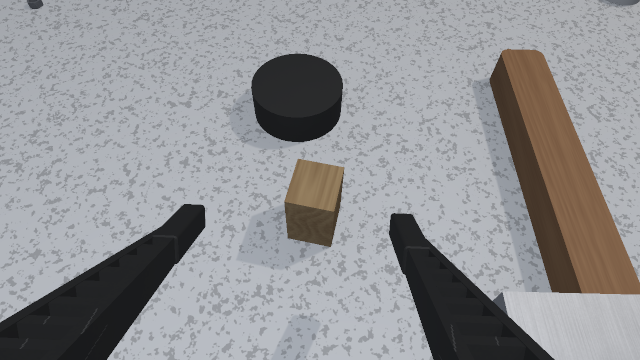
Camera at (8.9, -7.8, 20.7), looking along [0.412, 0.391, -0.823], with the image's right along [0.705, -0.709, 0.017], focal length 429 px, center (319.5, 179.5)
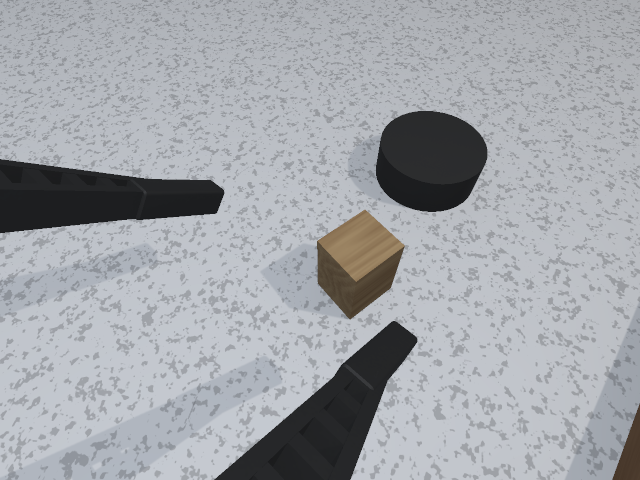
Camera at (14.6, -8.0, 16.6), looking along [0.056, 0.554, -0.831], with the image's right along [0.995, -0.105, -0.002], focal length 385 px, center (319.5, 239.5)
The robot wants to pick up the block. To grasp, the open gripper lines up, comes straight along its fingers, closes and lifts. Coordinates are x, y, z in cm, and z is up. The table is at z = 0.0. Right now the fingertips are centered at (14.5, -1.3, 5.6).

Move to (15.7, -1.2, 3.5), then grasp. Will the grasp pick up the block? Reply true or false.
false

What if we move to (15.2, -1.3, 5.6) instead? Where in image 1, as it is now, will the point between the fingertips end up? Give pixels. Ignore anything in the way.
(310, 209)

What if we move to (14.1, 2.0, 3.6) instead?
(244, 200)
